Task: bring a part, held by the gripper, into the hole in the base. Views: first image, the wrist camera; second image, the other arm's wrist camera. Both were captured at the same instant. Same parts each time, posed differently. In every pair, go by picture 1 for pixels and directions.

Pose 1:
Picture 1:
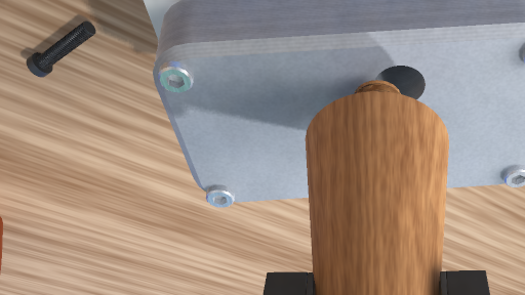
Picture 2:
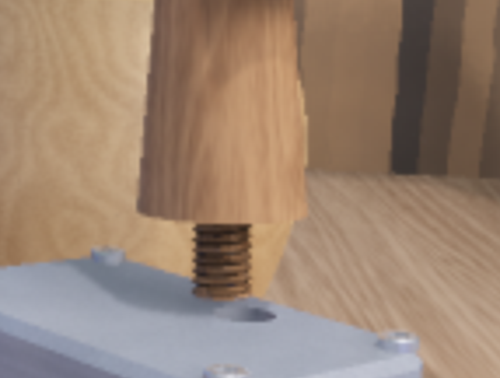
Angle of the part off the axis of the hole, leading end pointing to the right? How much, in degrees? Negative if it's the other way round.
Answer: 3
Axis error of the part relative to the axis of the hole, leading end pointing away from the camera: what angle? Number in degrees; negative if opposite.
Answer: 0
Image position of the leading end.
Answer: (377, 97)
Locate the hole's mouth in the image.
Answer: (399, 86)
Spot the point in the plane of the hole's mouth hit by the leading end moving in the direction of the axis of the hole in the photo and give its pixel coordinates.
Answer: (376, 90)

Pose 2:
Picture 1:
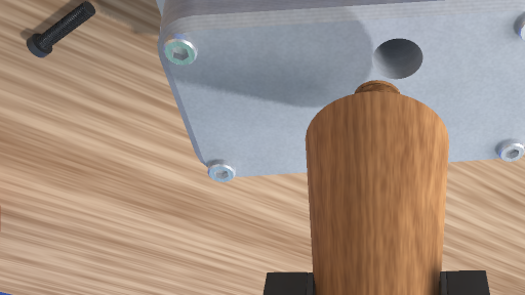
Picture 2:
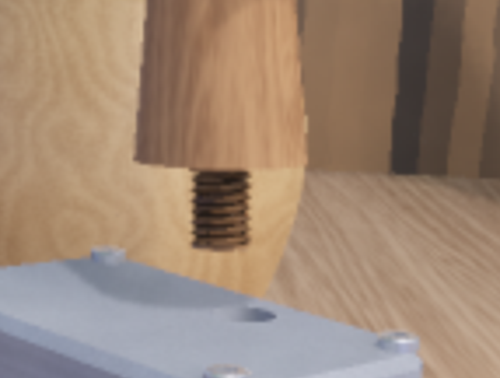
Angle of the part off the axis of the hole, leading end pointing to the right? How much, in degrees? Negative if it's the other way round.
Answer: 4
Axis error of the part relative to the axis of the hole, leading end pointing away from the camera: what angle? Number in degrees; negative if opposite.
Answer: 0
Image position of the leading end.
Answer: (377, 97)
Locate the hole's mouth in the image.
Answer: (397, 59)
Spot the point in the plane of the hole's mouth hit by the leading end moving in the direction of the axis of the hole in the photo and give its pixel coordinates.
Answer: (374, 64)

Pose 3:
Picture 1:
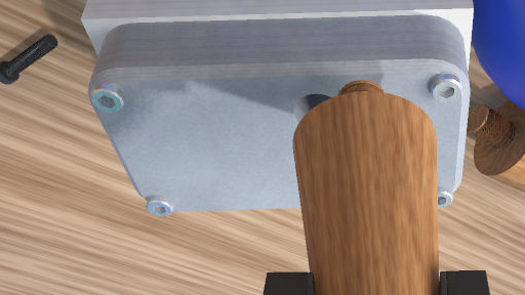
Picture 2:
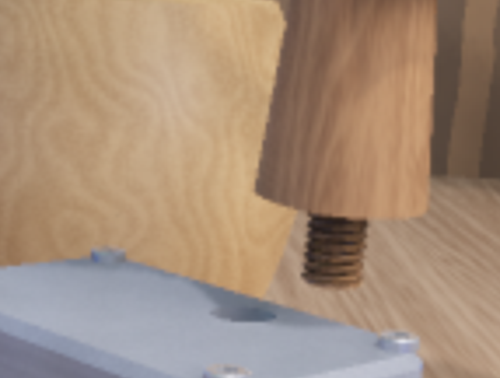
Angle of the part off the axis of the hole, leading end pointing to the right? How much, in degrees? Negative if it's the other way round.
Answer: -3
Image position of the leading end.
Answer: (361, 97)
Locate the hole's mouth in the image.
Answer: (318, 112)
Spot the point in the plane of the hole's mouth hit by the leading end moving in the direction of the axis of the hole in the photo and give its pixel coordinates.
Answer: (361, 76)

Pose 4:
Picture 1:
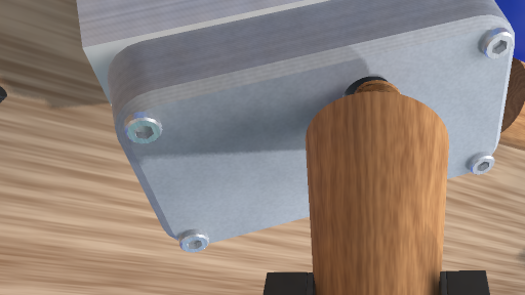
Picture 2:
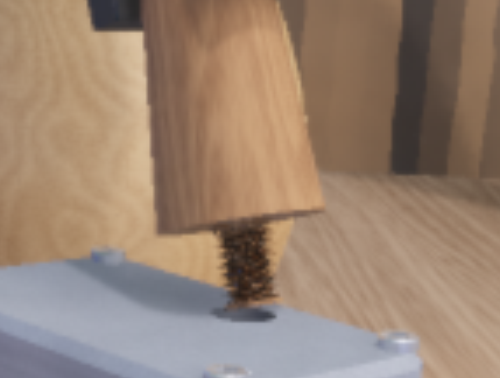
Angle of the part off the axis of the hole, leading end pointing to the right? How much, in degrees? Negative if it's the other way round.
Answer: 17
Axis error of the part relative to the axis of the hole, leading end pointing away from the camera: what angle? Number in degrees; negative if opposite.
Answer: 6
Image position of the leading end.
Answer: (377, 97)
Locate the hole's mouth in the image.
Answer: (367, 97)
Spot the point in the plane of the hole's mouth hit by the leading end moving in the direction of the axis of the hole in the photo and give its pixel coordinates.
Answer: (375, 92)

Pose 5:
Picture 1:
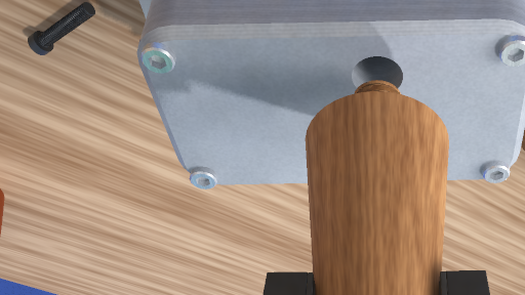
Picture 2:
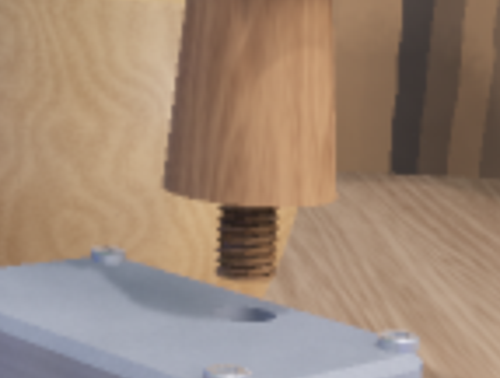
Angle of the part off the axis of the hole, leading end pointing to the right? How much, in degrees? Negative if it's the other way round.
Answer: 0
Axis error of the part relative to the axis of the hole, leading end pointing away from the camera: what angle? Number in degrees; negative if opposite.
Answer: 0
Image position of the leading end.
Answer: (377, 97)
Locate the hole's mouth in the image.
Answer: (377, 76)
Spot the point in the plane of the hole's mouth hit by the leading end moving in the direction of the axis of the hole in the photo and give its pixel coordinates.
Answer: (377, 76)

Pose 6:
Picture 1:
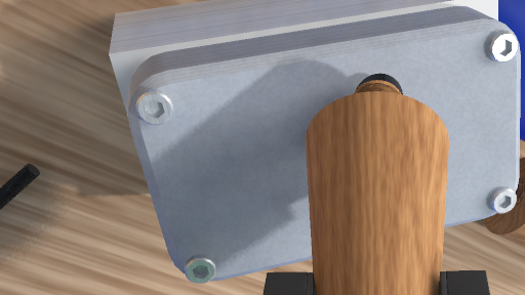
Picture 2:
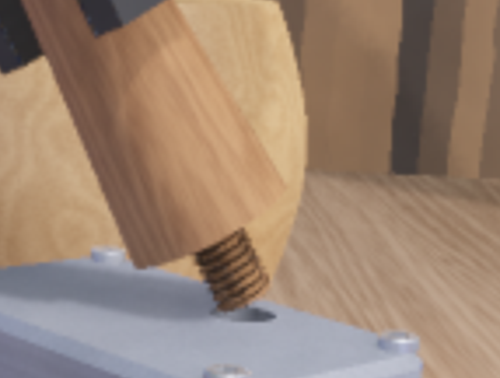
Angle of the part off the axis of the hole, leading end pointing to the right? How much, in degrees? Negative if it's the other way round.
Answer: 15
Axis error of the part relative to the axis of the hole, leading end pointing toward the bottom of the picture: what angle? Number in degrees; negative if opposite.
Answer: -25
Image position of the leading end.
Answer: (377, 97)
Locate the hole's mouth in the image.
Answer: (378, 99)
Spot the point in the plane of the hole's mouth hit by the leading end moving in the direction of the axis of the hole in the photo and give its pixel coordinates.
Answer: (374, 94)
